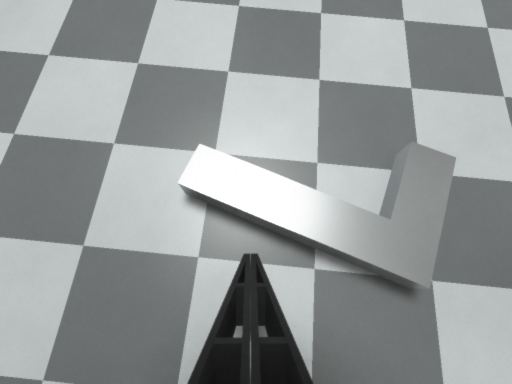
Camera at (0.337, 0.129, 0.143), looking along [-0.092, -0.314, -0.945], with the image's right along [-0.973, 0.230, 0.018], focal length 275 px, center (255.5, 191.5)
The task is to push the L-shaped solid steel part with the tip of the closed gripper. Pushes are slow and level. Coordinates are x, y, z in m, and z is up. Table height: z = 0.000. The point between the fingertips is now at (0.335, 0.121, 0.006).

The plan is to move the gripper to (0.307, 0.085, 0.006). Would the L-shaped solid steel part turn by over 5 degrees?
Yes

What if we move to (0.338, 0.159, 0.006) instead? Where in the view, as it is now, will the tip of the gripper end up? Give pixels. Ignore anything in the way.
(262, 358)

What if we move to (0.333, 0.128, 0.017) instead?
(259, 281)
